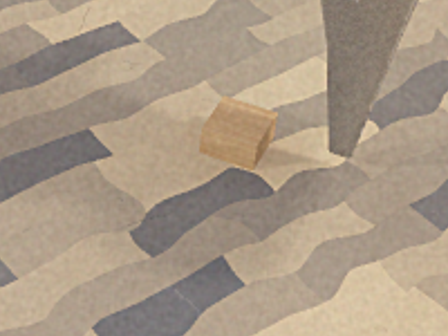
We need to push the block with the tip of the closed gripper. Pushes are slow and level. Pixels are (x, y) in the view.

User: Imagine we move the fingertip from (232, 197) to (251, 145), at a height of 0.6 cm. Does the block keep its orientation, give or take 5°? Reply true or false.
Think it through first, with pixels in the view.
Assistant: In the view, it goes mostly up.
The center of mass is at (238, 132).
The push's line passes right of the center of mass.
Pushing up, right of the center of mass, turns it counterclockwise.
Answer: false
